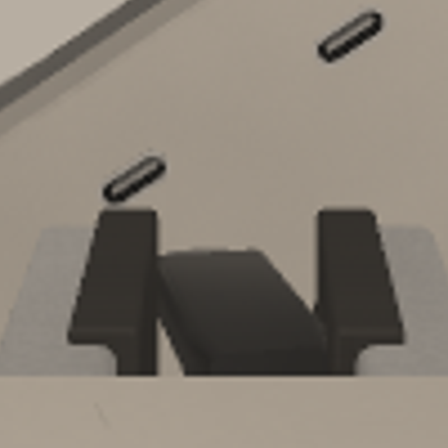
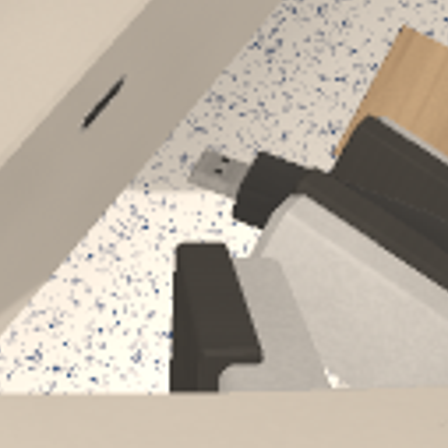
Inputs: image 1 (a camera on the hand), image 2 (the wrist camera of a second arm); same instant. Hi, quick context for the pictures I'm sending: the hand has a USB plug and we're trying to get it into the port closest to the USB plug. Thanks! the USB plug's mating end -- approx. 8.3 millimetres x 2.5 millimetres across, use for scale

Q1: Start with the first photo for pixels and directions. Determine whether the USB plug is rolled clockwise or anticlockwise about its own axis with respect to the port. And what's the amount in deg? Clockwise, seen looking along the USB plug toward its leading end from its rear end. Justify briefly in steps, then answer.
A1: Across its leading end, its midline runs from [161, 261] to [232, 257]
Matched to the port, that would run from [168, 281] to [225, 237]
So it's rolled about 35° clockwise
Final answer: 35° clockwise
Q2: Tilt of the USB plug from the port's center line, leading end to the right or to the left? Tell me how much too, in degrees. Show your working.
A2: Leading end at [197, 259]
30 mm back along its center line: [248, 340]
If it were straight, that would be at [187, 390]
The difference has a component of 53.5 px to the right
At about 10.66 px/mm, that's 53.5 / 10.66 = 5.0 mm
Its rear end leans asin(5.0 / 30) = 10° that way, so its leading end points to the left
Final answer: 10° left
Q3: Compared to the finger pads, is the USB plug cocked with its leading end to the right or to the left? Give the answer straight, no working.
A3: Left
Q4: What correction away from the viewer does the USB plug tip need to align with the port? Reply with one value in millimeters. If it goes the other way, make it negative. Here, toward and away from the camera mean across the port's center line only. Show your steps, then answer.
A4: The first photo: leading end at [197, 259], port at [134, 180]
The second photo: leading end at [197, 165], port at [102, 103]
Let g be the gap along the axis, d the offset away from the first photo's camera, and s the offset to the right in the first photo
s ≈ 8.7 mm
In the first photo it looks 7.4 mm out along the axis: 0.36 g + 0.93 d - 0.07 s = 7.4
In the second photo it looks 15.5 mm out along the axis: 0.96 g + 0.12 d + 0.27 s = 15.5
Solving: g = 13.3 mm, d = 3.5 mm
Final answer: -3.5
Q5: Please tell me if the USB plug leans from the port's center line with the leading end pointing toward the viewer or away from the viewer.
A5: Away
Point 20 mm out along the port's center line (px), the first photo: [120, 245]
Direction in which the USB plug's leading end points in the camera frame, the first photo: [-0.21, -0.11, 0.97]
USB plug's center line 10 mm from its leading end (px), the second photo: [265, 190]
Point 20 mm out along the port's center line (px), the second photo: [225, 186]
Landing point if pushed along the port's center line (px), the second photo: [120, 113]
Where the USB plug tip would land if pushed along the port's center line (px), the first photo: [200, 215]
